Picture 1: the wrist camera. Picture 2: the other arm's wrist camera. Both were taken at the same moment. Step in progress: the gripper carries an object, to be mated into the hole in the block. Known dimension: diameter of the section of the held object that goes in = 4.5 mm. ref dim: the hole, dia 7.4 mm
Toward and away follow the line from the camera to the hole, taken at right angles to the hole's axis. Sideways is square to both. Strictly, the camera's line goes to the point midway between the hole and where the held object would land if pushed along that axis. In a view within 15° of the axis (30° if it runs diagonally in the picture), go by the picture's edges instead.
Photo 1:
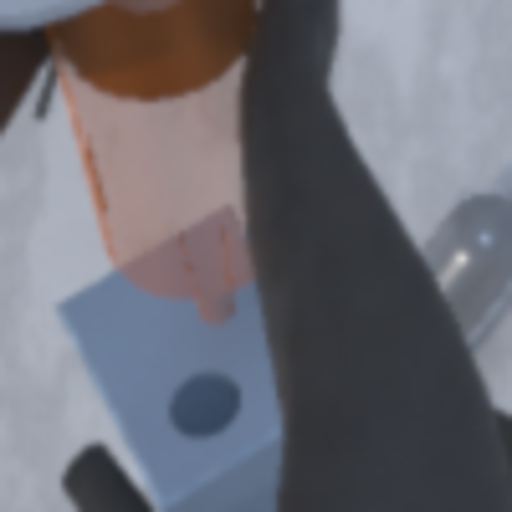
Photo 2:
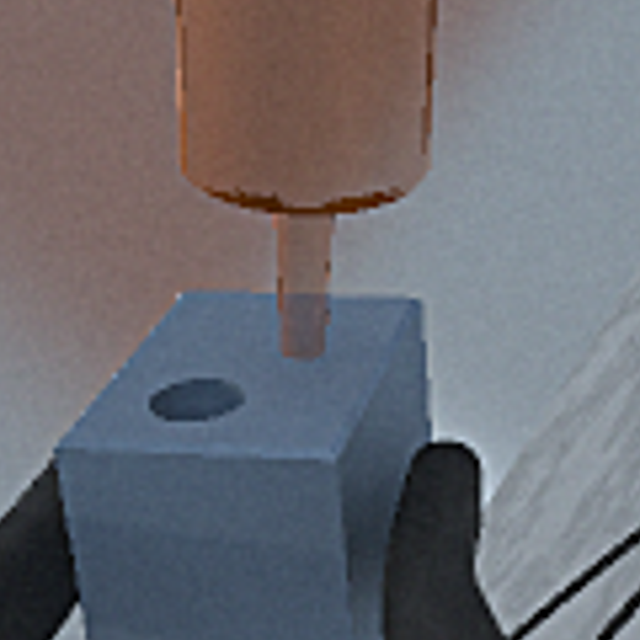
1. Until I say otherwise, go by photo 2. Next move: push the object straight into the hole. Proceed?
Not yet. Swing the object's rear end 5° left and 7° away from the camera, pivoting on its tip. Shift the object 9 mm left and 6 mm towards the camera. Then guide it straight in.
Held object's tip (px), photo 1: [218, 309]
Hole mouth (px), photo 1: [205, 404]
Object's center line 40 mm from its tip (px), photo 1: [168, 68]
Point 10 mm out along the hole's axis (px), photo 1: [178, 353]
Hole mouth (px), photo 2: [197, 399]
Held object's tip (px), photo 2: [302, 348]
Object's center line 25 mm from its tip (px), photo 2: [306, 60]
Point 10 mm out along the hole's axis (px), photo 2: [182, 280]
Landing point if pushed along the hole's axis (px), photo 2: [303, 353]
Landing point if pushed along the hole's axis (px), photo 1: [219, 311]
